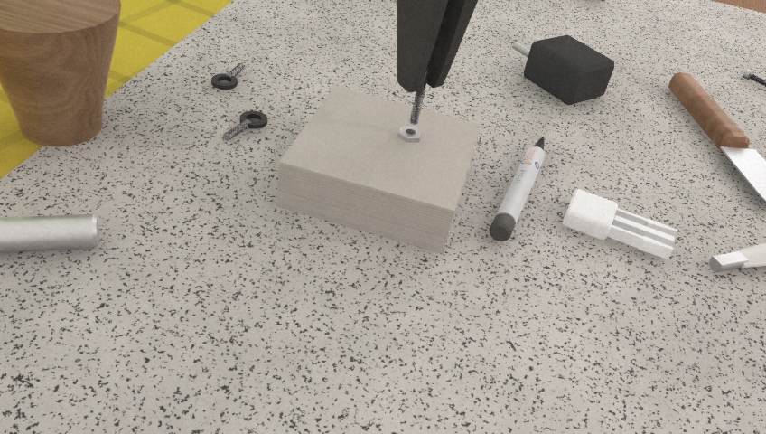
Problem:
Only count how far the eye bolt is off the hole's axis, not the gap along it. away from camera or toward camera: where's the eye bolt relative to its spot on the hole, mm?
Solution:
away from camera, 2.9 mm

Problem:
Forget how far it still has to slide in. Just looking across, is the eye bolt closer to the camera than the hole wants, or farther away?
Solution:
farther away

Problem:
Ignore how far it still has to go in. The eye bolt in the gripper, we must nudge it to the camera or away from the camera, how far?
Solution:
To the camera, 2.9 mm.
